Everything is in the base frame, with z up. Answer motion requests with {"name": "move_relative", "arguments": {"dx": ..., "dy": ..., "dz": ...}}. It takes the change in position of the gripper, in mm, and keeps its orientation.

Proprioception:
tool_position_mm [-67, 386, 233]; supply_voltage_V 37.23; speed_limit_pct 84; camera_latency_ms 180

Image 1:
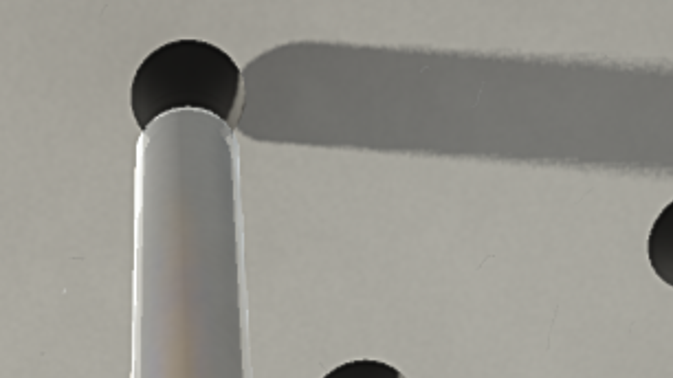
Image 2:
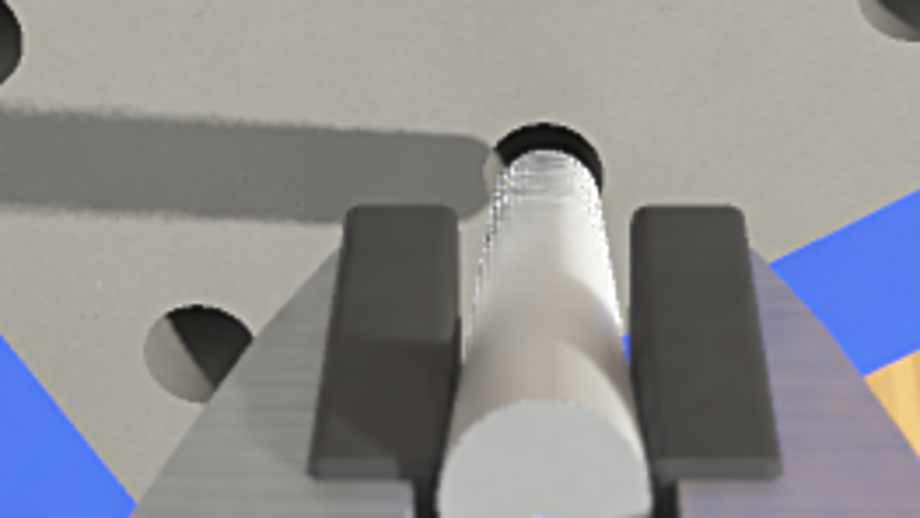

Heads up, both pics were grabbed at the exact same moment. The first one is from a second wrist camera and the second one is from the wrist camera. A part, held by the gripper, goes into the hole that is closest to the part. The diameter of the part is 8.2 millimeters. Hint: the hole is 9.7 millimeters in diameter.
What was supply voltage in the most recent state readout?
37.23 V
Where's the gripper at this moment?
[-67, 386, 233]
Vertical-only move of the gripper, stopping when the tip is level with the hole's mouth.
{"name": "move_relative", "arguments": {"dx": 0, "dy": 0, "dz": -8}}
